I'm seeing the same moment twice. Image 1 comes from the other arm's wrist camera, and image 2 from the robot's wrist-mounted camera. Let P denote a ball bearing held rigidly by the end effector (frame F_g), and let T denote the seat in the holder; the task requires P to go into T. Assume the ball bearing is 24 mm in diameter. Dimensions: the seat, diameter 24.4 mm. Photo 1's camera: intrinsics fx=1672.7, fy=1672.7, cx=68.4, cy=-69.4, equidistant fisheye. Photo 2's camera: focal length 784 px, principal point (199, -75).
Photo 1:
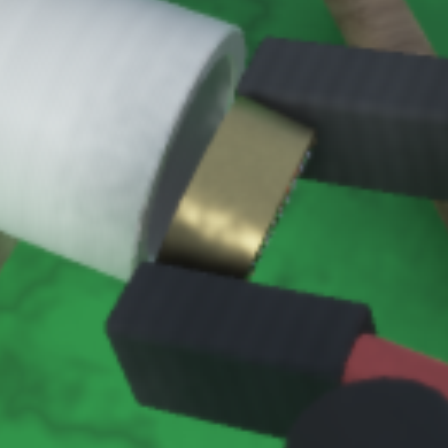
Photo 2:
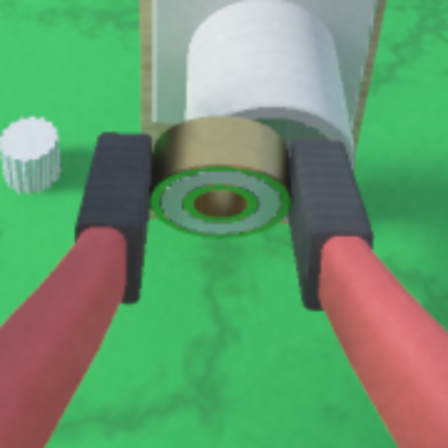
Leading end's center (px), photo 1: (192, 196)
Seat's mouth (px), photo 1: (193, 158)
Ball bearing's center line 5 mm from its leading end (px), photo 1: (235, 216)
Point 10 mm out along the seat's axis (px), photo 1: (274, 188)
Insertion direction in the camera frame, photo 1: [-0.90, -0.31, 0.32]
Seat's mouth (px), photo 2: (269, 166)
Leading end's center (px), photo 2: (220, 155)
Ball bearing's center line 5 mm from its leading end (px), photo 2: (220, 181)
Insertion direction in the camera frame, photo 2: [0.02, -0.54, 0.84]
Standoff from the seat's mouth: 3.7 mm
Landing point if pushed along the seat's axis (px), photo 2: (220, 139)
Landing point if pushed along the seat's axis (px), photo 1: (161, 184)
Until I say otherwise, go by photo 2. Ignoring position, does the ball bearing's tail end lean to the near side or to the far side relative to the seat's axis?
Far side
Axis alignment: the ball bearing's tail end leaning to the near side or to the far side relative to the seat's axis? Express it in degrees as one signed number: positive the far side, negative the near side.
8.8
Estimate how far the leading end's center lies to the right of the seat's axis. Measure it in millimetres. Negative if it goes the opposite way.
-8.8
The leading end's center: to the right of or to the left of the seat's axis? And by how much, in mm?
Left, 8.8 mm
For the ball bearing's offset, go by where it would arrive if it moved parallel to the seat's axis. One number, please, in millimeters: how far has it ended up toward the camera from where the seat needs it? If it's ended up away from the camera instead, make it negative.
+7.6 mm
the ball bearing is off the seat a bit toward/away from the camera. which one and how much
toward, 7.6 mm
